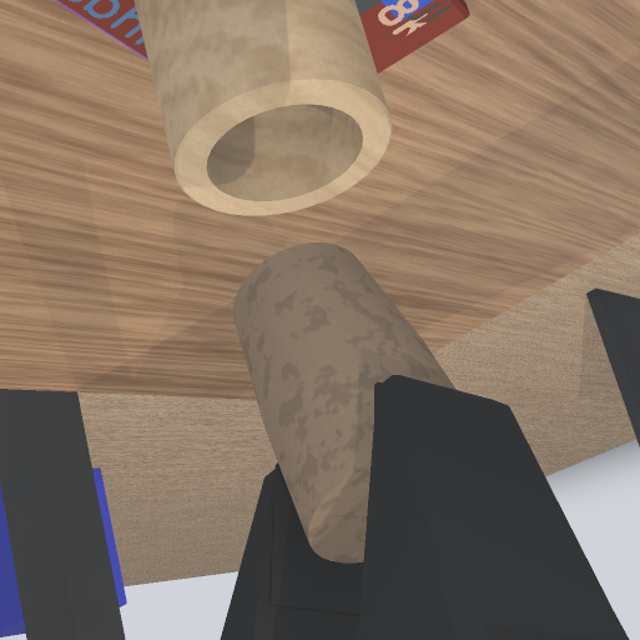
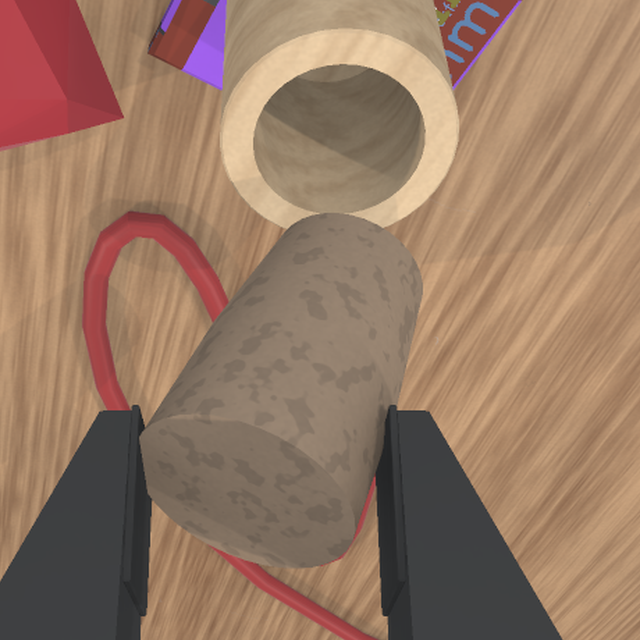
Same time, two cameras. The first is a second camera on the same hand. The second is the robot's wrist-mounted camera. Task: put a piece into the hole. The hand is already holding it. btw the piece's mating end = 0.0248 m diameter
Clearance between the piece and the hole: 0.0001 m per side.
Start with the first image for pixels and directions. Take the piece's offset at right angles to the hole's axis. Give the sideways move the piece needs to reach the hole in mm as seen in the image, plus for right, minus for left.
+3.5 mm

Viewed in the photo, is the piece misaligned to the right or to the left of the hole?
Left

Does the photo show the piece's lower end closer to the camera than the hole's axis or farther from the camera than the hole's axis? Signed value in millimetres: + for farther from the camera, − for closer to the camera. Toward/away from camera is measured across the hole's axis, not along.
-2.0

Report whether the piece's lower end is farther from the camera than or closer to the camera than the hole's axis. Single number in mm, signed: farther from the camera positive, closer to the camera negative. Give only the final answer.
-2.0

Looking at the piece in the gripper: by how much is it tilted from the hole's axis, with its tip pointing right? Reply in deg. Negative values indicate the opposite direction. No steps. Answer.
-10

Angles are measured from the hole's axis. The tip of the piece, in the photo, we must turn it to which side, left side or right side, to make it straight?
right

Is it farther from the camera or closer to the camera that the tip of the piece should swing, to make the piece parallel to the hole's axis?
Closer

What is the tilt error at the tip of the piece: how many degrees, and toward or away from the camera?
18° away from the camera
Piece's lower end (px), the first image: (299, 298)
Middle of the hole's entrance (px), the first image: (285, 156)
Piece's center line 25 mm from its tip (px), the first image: (365, 423)
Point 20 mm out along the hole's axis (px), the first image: (316, 270)
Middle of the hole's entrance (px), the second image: (338, 144)
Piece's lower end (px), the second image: (347, 277)
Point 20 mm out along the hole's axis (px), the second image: (346, 230)
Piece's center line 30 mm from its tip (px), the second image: (268, 442)
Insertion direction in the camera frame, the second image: [0.00, -0.77, 0.64]
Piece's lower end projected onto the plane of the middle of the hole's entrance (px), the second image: (338, 168)
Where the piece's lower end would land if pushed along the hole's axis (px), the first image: (262, 155)
